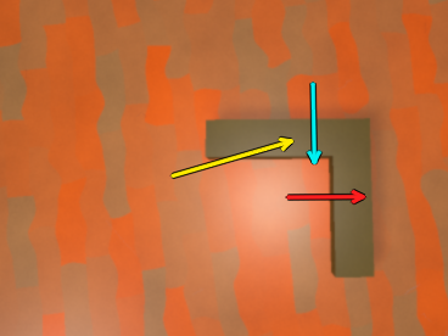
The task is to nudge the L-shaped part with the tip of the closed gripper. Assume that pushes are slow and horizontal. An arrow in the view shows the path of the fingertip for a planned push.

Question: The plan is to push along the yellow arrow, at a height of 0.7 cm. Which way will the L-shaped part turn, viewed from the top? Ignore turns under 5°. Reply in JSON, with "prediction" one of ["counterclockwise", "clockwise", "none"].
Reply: {"prediction": "clockwise"}
